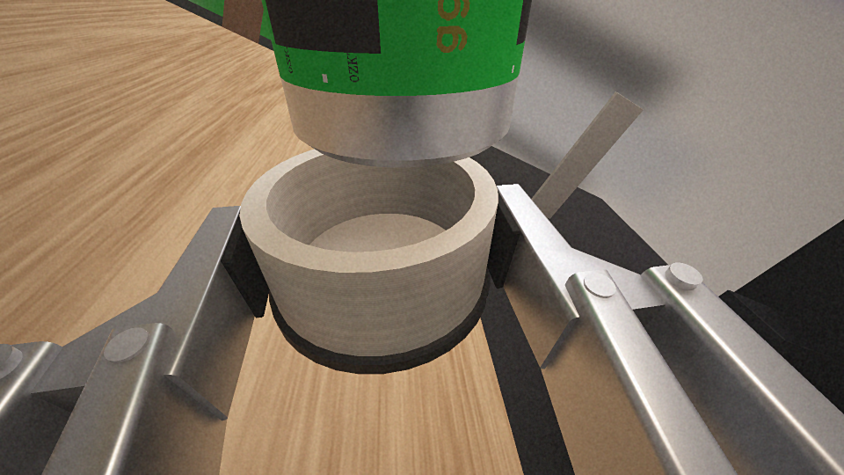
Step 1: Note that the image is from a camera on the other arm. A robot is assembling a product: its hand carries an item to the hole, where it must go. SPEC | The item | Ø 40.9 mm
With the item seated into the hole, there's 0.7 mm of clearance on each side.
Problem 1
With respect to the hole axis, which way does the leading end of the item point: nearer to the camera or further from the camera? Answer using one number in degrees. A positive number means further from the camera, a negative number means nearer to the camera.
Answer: -1.4

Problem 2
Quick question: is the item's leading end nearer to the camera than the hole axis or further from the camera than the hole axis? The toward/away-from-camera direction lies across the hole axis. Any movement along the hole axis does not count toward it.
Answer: further

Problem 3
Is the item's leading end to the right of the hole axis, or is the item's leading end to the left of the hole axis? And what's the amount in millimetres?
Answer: 7 mm right

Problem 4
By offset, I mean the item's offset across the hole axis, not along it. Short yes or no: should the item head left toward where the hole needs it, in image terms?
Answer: Yes

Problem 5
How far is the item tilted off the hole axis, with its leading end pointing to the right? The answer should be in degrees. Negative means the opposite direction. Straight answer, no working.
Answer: -0.4
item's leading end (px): (403, 127)
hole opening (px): (373, 185)
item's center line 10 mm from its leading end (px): (401, 71)
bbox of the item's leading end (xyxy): [307, 103, 497, 167]
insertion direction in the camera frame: [0.00, 0.78, 0.63]
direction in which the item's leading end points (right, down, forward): [0.00, 0.80, 0.61]
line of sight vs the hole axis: 61.0°
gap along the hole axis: 11 mm
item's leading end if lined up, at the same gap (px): (368, 135)
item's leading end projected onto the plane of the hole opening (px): (405, 176)
